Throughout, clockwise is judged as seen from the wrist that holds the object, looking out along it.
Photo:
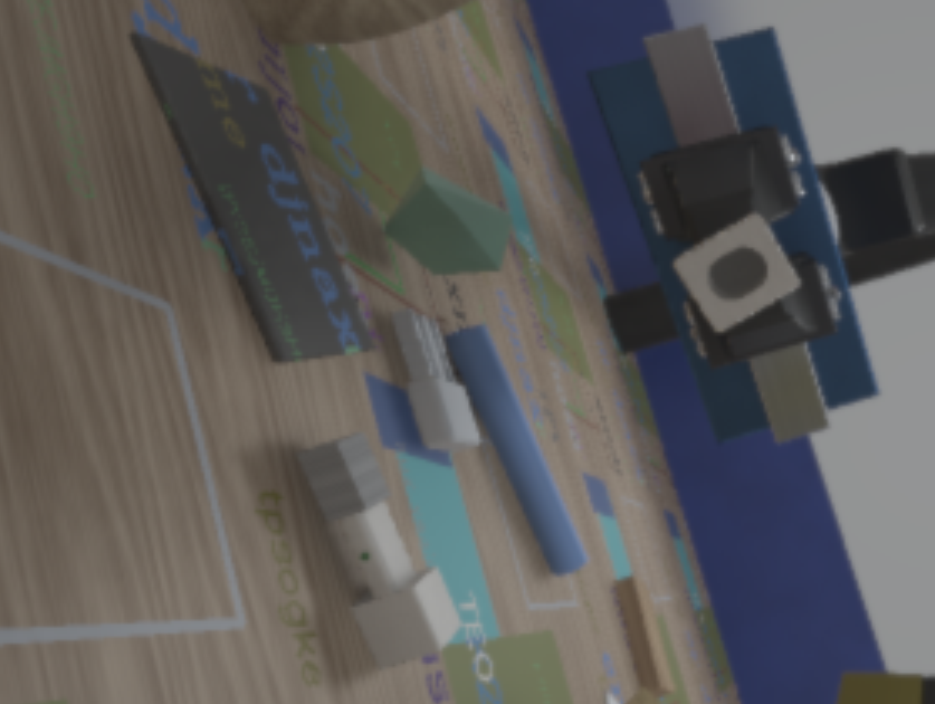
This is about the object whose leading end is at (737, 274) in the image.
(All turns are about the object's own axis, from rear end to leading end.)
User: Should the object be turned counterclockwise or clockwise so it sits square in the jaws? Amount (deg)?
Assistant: Counterclockwise, 14.3°
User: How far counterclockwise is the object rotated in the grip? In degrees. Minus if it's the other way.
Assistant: -14.3
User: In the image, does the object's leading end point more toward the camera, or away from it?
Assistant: Toward
